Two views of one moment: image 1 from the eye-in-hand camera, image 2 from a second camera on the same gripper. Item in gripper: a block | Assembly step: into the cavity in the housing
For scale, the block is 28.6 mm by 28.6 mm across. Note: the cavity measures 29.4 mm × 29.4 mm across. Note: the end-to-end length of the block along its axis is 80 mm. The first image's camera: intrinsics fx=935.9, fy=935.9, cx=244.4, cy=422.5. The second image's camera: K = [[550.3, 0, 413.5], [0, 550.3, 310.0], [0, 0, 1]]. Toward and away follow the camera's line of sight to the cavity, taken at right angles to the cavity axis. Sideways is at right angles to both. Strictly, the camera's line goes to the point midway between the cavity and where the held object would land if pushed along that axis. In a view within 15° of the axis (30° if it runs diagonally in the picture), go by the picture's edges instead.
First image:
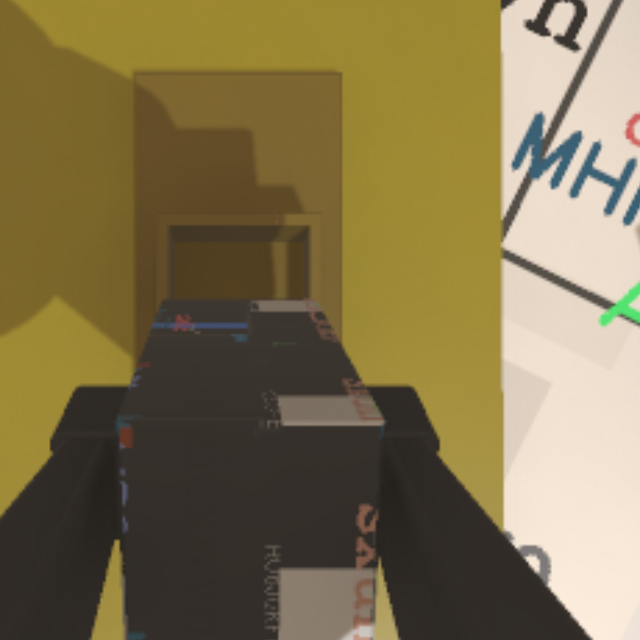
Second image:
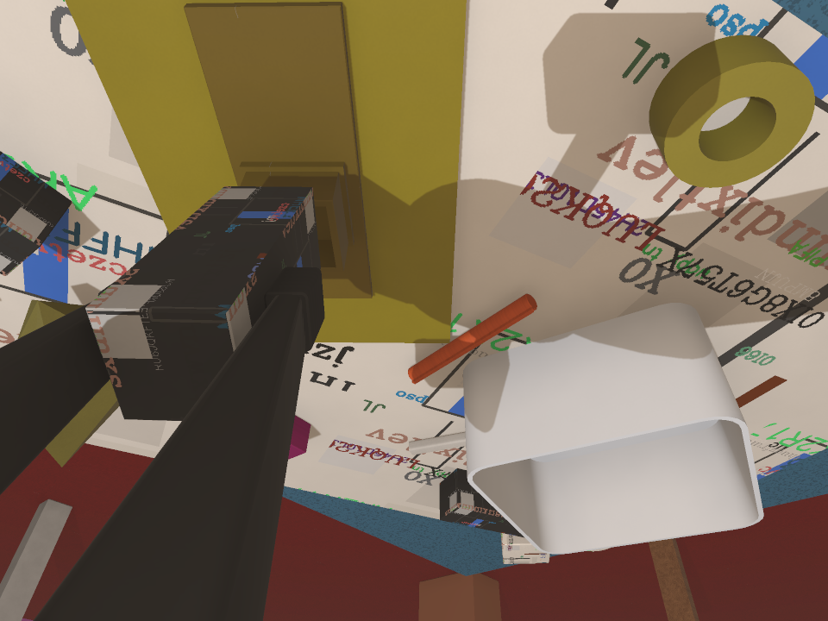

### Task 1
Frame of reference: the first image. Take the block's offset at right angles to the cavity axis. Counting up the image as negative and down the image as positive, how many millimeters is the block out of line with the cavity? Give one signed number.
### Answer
+17.1 mm
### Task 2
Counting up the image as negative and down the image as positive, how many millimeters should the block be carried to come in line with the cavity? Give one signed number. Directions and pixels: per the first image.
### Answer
-17.1 mm
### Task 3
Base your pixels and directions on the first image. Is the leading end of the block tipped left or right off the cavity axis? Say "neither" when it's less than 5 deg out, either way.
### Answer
neither
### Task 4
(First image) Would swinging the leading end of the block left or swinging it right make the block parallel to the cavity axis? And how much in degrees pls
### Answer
Right, 1 deg
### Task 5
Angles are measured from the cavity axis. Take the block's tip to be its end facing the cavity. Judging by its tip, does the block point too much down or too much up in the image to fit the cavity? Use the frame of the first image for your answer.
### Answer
up
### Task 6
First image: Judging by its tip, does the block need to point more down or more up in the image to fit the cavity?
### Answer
down
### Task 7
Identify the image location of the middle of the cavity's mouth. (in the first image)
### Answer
(239, 295)
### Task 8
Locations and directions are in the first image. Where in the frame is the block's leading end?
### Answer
(239, 372)
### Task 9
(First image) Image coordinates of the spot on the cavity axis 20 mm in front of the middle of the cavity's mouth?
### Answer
(238, 279)
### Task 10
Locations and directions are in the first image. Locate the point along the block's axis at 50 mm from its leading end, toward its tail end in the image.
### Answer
(244, 458)
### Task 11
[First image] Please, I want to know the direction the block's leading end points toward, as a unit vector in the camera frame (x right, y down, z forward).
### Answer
[-0.02, -0.29, 0.96]
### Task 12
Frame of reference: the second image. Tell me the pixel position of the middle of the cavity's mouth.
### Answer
(292, 238)
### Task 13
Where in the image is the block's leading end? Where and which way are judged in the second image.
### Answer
(274, 228)
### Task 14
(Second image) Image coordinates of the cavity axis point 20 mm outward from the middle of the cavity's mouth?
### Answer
(282, 275)
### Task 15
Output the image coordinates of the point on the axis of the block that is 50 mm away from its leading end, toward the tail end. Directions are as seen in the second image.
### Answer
(222, 300)
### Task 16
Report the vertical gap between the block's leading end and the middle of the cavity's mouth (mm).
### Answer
14.8 mm
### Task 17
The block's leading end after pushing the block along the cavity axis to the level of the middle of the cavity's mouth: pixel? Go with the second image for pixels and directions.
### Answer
(283, 201)
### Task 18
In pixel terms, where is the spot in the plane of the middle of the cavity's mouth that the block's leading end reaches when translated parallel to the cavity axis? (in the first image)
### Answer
(239, 377)
